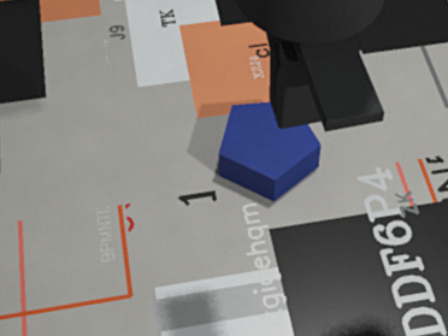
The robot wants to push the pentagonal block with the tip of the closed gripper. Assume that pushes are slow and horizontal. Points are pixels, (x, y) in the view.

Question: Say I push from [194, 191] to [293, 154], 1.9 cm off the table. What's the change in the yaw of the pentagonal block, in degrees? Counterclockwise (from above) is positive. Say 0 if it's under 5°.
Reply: 41
